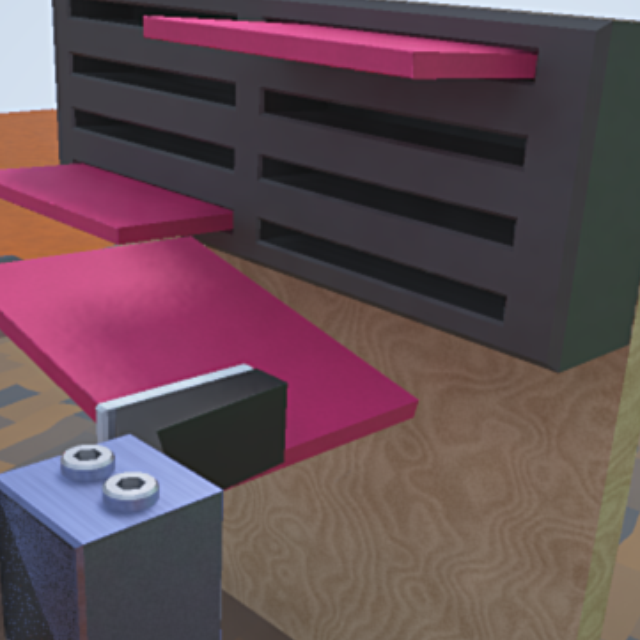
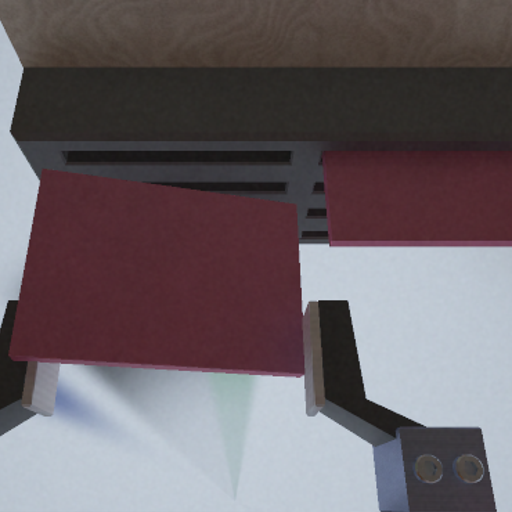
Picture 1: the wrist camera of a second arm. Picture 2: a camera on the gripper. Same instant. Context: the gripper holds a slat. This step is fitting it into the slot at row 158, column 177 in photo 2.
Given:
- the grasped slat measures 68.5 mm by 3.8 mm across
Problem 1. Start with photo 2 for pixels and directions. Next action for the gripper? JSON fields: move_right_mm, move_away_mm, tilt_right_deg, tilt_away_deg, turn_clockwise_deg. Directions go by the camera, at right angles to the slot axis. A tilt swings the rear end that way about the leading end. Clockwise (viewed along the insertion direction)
{"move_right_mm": -0.2, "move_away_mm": 8.5, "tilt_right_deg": 0, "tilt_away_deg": 0, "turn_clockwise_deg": -13}

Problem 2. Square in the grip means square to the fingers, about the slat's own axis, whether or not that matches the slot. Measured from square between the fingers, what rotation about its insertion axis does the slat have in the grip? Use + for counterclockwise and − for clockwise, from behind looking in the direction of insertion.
-13°

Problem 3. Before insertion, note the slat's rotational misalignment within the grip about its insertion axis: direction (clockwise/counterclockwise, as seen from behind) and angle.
Clockwise, 13°
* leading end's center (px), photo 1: (293, 318)
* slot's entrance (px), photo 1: (366, 265)
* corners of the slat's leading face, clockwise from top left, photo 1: (191, 235), (419, 399), (414, 417), (189, 251)
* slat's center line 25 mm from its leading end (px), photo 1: (188, 343)
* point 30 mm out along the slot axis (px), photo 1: (254, 289)
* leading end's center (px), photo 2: (176, 191)
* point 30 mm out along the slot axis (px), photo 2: (172, 243)
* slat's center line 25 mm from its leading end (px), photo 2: (171, 272)
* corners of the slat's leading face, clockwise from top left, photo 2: (42, 167), (296, 203), (292, 211), (44, 177)
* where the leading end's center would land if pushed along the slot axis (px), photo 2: (178, 137)
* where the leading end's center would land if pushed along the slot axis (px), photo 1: (358, 302)
